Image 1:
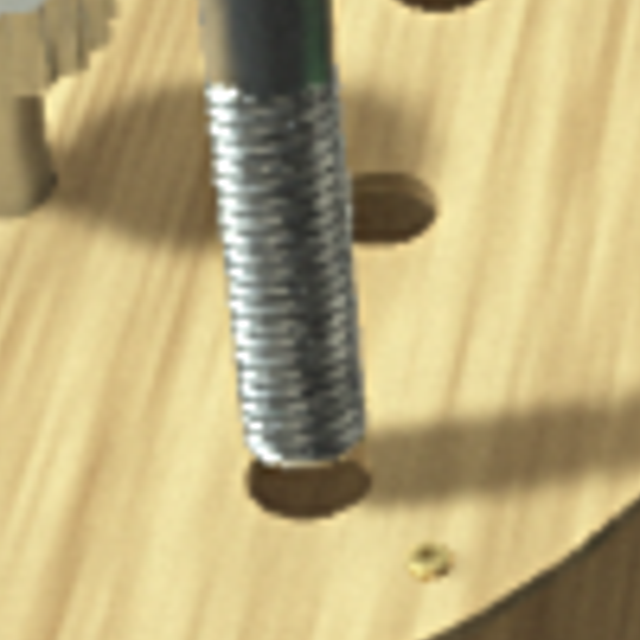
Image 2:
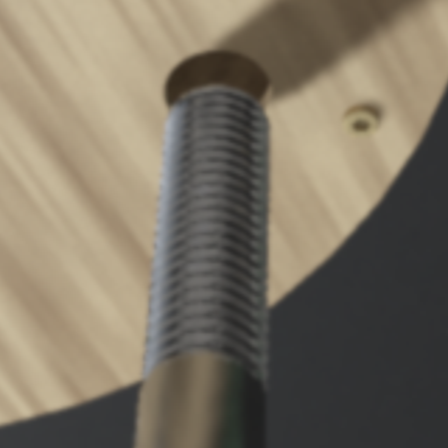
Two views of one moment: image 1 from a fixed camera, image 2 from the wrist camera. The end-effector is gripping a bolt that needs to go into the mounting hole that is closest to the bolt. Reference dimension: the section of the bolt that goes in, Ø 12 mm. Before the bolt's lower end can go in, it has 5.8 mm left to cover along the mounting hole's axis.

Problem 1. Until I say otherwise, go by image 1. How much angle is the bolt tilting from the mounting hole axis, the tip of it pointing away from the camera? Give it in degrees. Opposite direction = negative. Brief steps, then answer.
Tip at (305, 430)
30 mm back along its center line: (280, 168)
If it were straight, that would be at (282, 182)
The difference has a component of 15.7 px further from the camera
At about 7.02 px/mm, that's 15.7 / 7.02 = 2.2 mm
Its tail end leans asin(2.2 / 30) = 4° that way, so its tip points nearer to the camera
Answer: -4
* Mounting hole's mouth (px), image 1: (309, 476)
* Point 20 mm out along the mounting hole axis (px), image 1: (294, 316)
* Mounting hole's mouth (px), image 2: (217, 92)
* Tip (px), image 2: (218, 125)
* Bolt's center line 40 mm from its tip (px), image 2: (203, 389)
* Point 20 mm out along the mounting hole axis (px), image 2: (220, 214)
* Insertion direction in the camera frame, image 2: [0.00, -0.64, 0.77]
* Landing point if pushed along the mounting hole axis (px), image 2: (217, 92)
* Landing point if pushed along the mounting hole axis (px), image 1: (309, 476)
